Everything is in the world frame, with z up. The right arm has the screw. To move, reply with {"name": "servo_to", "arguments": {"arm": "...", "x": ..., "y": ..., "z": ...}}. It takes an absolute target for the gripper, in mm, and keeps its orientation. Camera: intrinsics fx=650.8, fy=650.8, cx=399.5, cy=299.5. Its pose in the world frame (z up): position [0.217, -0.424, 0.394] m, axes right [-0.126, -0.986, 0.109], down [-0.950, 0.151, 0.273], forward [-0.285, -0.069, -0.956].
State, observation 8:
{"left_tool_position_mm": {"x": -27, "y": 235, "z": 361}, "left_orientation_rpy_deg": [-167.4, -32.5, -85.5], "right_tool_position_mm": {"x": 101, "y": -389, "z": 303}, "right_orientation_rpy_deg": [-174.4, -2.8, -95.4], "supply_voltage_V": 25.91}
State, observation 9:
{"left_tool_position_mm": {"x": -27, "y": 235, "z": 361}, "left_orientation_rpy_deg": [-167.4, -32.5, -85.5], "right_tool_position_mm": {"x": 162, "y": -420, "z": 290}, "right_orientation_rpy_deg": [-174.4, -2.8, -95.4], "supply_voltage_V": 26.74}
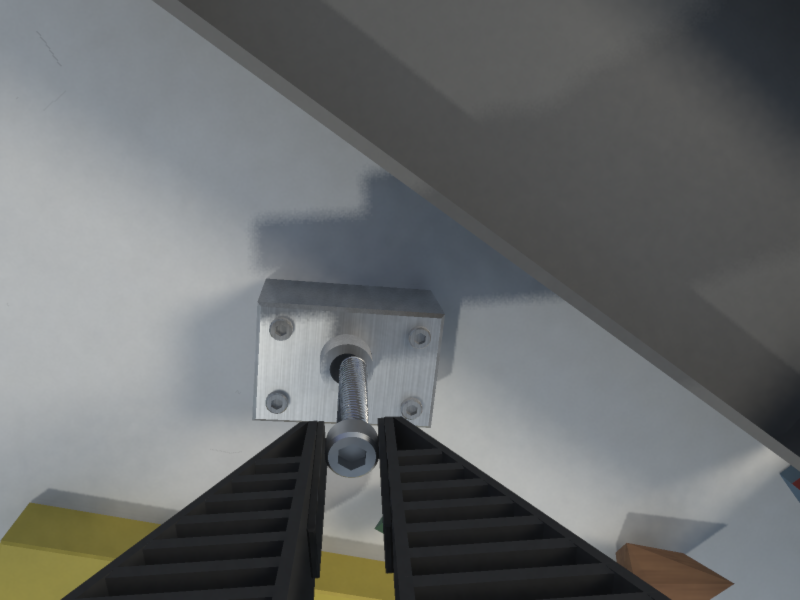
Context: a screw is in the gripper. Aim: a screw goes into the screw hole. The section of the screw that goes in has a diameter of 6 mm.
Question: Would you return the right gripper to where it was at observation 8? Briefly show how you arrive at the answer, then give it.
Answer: Now at {"x": 162, "y": -420, "z": 290}
Move by {"x": -61, "y": 31, "z": 13}
x: 162 - 61 = 101
y: -420 + 31 = -389
z: 290 + 13 = 303
Final answer: {"name": "servo_to", "arguments": {"arm": "right", "x": 101, "y": -389, "z": 303}}

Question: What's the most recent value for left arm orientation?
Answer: [-167.4, -32.5, -85.5]

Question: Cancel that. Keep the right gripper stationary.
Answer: {"name": "servo_to", "arguments": {"arm": "right", "x": 162, "y": -420, "z": 290}}
